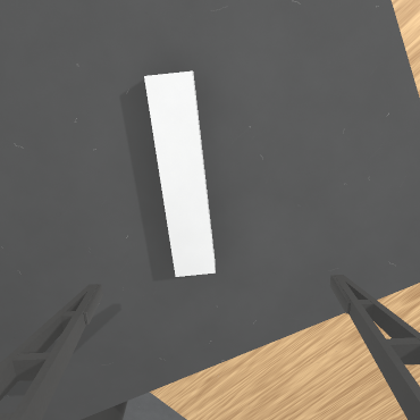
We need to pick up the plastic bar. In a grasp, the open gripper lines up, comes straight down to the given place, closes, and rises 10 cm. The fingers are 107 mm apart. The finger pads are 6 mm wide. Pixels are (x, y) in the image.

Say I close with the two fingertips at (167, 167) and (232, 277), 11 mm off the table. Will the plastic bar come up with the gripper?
No.
